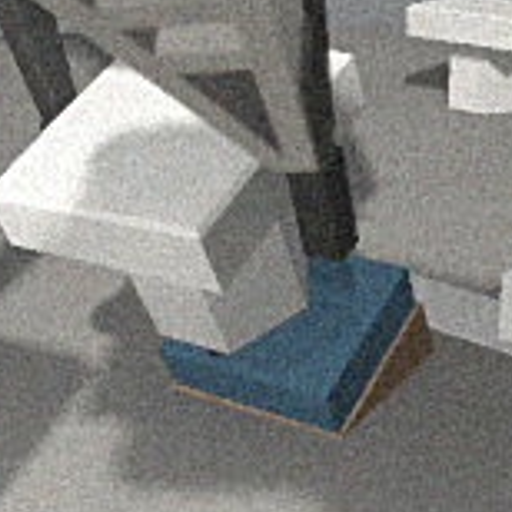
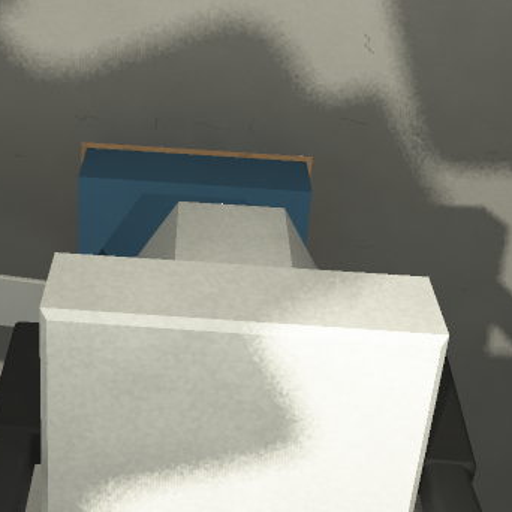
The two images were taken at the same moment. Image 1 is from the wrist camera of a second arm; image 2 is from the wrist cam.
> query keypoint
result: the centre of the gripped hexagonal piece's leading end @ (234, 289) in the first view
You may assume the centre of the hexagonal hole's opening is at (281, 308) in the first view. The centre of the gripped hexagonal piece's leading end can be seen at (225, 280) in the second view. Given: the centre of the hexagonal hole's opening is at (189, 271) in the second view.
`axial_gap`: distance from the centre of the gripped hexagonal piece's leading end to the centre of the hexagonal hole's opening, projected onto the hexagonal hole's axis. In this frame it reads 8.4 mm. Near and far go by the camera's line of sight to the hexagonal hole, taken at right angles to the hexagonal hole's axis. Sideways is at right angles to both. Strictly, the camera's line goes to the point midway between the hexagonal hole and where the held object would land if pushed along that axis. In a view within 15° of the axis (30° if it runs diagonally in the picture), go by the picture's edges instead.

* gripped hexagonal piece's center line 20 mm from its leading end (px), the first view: (203, 215)
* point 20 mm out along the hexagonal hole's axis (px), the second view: (185, 342)
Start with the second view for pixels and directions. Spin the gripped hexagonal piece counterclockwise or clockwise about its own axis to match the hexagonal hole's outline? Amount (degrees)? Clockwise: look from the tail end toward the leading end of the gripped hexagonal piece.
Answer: 0°
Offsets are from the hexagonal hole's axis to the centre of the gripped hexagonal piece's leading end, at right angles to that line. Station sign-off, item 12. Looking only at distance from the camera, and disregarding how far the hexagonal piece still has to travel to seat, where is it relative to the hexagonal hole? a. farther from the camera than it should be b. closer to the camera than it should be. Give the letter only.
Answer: b
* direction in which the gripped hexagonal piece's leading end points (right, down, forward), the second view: [0.05, -0.39, 0.92]
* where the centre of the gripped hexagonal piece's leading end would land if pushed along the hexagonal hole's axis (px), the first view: (246, 317)
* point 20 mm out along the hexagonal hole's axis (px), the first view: (254, 238)
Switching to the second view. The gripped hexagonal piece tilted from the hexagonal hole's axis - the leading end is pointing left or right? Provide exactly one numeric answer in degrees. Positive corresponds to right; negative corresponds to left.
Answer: 0
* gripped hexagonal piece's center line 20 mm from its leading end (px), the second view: (226, 359)
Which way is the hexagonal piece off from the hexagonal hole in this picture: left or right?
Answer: right
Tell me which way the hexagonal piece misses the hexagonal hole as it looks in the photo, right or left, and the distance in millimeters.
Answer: Right, 6 millimeters
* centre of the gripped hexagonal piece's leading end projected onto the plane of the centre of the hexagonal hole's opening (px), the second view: (225, 253)
